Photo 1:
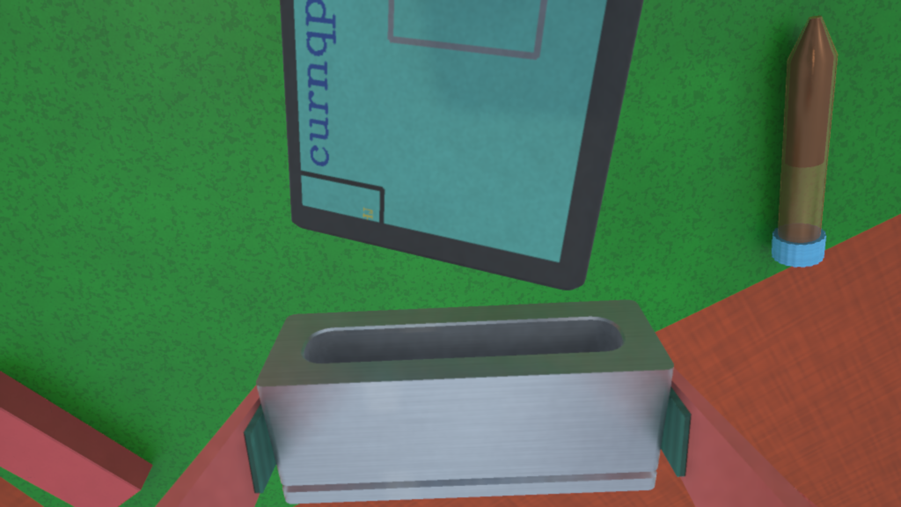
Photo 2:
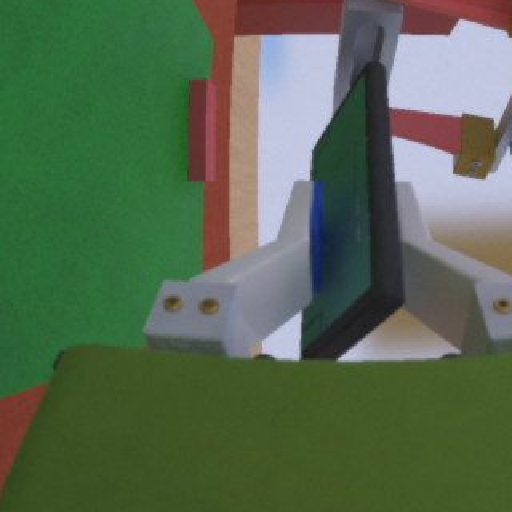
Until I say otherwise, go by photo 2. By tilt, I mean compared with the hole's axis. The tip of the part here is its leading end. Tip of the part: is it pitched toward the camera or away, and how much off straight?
Away, 7°

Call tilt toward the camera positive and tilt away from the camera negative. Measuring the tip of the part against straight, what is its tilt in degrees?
-7°

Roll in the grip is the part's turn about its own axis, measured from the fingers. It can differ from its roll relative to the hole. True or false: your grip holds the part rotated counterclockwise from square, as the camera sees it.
False

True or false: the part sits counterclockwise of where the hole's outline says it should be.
False.

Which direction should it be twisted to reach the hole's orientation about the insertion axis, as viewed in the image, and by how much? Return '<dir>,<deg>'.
counterclockwise,21

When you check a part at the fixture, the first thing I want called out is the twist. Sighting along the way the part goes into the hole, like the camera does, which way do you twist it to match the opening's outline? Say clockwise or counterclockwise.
counterclockwise

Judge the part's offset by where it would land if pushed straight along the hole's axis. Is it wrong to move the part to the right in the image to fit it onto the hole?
No

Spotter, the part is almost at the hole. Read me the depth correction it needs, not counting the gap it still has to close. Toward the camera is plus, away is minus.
+4.4 mm

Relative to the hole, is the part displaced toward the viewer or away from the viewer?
Away from the viewer
